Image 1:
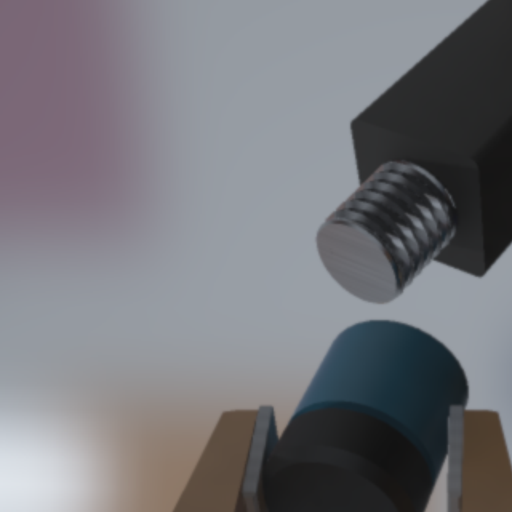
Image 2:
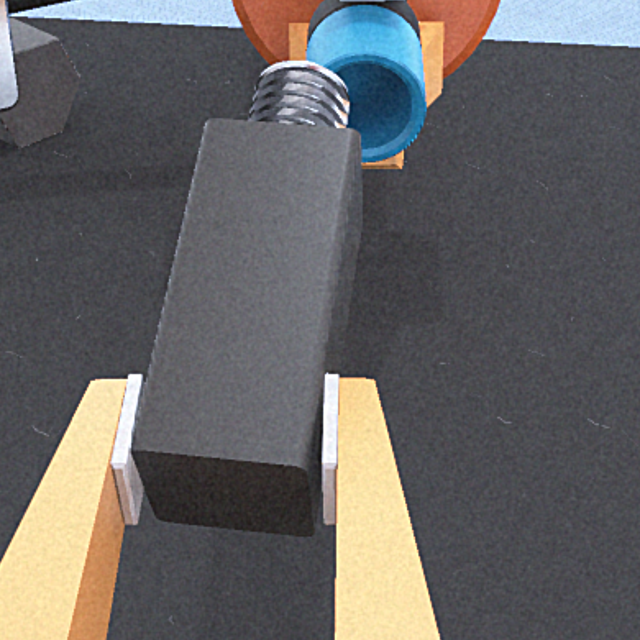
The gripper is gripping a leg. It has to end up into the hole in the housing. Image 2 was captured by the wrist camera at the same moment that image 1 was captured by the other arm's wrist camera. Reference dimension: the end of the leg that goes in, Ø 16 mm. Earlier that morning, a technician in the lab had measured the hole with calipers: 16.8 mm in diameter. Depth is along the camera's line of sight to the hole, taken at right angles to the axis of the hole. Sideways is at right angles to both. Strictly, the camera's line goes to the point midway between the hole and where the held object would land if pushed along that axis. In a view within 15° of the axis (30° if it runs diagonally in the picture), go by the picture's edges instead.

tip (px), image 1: [356, 264]
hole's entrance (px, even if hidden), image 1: [398, 378]
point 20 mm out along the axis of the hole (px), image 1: [435, 298]
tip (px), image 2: [303, 93]
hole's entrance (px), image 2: [364, 110]
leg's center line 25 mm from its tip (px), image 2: [279, 216]
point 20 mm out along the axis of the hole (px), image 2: [365, 172]
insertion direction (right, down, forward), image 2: [0.01, -0.70, 0.71]
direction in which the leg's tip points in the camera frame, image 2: [0.13, -0.88, 0.46]
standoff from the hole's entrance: 12 mm
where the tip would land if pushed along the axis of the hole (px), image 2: [305, 57]
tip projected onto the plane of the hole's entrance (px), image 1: [328, 312]
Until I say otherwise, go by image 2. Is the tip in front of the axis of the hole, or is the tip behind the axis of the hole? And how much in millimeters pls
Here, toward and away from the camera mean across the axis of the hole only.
10 mm in front
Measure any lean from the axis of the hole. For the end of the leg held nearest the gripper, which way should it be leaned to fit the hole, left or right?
right
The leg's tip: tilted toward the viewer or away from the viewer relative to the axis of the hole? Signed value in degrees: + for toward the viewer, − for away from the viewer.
18
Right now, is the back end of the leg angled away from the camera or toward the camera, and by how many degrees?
Away from the camera, 18 degrees
